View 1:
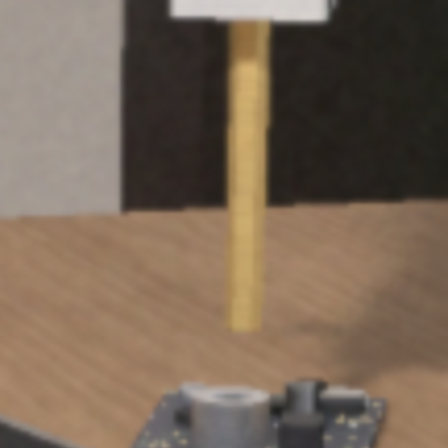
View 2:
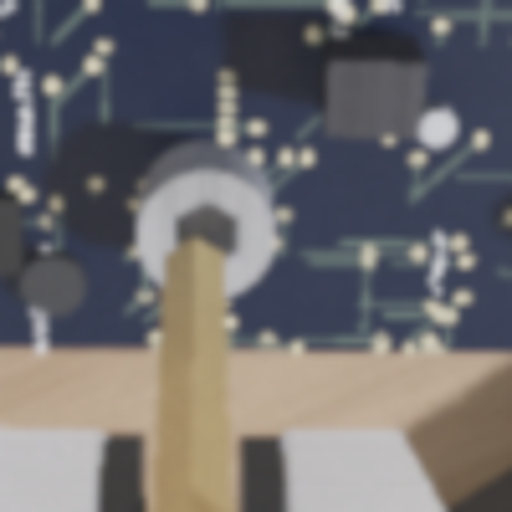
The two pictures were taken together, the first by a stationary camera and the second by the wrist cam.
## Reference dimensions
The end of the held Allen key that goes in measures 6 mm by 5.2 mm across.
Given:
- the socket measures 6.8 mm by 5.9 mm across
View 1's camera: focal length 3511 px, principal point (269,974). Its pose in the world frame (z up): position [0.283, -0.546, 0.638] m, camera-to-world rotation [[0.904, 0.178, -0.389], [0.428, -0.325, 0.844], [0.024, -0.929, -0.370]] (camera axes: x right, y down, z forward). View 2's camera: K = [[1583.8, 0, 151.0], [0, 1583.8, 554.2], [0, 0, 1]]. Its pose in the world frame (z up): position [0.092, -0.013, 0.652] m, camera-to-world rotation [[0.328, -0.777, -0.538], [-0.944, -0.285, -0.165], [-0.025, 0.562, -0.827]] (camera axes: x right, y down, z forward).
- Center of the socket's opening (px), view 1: (231,395)
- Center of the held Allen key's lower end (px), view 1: (243,329)
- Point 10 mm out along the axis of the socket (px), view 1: (232,334)
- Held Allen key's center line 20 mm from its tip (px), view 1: (246,204)
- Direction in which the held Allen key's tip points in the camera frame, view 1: [-0.02, 0.93, 0.37]
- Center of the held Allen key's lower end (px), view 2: (193,268)
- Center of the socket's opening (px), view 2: (205,237)
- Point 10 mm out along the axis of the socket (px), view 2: (206,282)
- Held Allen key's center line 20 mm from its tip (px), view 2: (193,376)
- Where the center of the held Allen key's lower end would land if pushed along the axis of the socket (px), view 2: (194,220)
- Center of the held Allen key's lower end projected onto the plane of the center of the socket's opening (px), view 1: (242,394)

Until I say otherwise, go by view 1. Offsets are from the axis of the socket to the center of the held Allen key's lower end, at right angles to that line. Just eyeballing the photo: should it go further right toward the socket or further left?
It should go further left.

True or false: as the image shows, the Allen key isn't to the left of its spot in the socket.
True

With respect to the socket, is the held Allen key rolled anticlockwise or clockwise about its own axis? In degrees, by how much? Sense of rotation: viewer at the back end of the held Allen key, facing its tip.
0 degrees

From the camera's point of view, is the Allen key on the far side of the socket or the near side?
The far side
